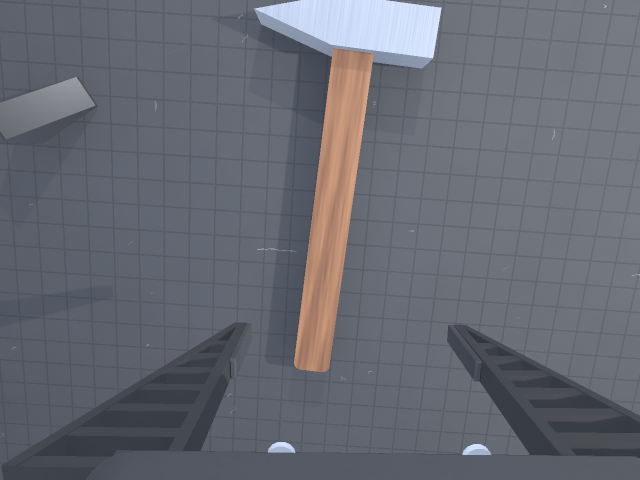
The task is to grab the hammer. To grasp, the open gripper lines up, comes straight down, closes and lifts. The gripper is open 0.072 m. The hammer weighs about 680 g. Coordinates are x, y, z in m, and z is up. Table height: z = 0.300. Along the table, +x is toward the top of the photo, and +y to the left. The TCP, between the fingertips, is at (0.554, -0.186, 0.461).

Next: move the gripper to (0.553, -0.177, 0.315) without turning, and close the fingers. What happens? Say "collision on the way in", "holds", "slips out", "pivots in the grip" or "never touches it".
pivots in the grip

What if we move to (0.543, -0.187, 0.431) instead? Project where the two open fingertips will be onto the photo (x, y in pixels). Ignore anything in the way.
(266, 326) and (427, 328)
